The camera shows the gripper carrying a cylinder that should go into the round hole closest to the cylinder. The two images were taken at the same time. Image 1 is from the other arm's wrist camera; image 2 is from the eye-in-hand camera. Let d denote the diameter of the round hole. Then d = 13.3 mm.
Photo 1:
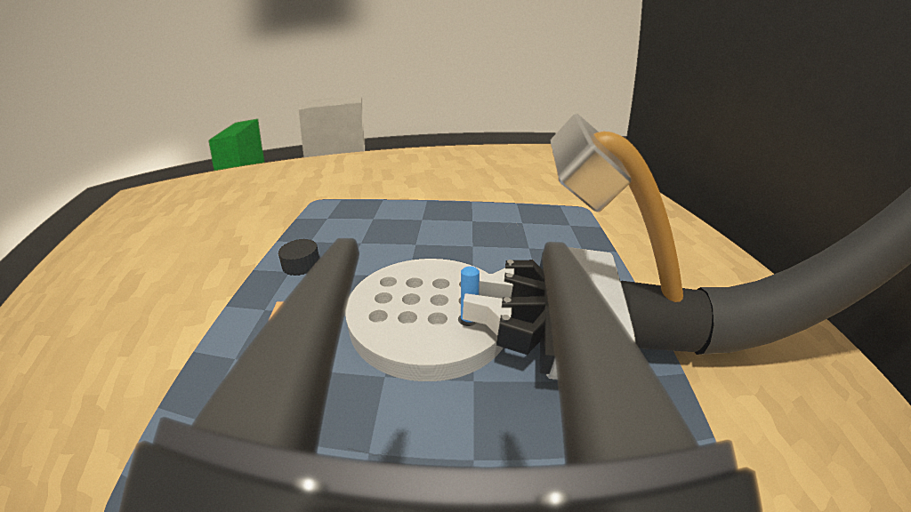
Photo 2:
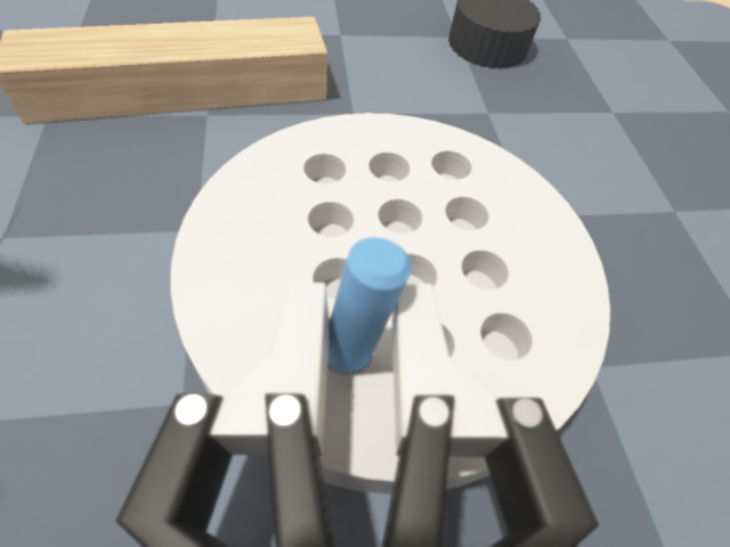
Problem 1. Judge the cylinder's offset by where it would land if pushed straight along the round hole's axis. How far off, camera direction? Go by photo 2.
1.1 mm too close to the camera.
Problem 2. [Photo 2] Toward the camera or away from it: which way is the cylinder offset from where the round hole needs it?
Toward
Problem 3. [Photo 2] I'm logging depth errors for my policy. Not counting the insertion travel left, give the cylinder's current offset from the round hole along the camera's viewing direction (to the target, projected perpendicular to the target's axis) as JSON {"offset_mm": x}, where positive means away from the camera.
{"offset_mm": -1.1}
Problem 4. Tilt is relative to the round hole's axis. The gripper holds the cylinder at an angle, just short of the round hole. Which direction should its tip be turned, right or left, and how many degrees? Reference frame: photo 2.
Right, 6 degrees
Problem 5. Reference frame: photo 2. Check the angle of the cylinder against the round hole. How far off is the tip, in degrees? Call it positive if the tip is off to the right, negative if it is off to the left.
-6°
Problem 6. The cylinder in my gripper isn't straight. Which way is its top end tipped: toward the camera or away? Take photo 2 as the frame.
Away from the camera.
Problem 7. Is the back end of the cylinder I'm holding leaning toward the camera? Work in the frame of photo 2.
No.
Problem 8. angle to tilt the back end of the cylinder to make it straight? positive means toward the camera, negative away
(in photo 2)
+3°
